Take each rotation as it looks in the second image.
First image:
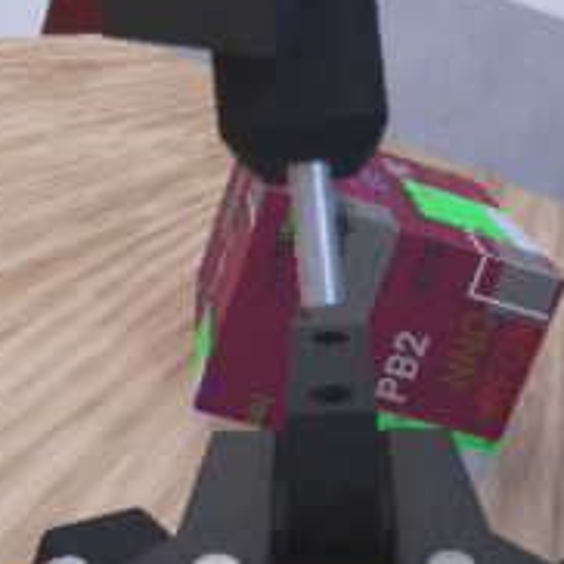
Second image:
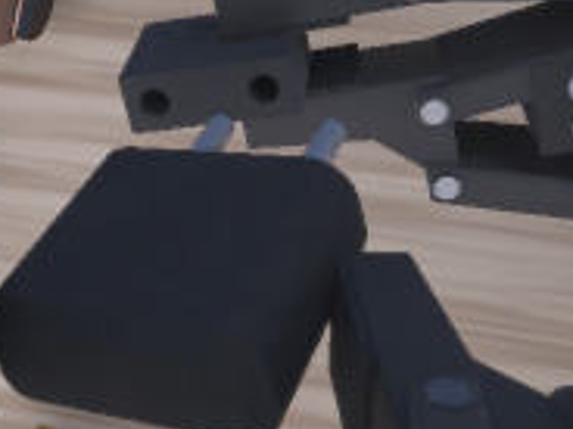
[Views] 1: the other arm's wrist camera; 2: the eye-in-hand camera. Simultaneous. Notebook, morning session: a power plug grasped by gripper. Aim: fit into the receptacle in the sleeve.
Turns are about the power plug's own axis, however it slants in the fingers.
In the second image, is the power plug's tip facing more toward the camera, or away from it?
Away
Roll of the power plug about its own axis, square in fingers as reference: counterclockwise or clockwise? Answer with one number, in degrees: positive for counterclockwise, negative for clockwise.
+18
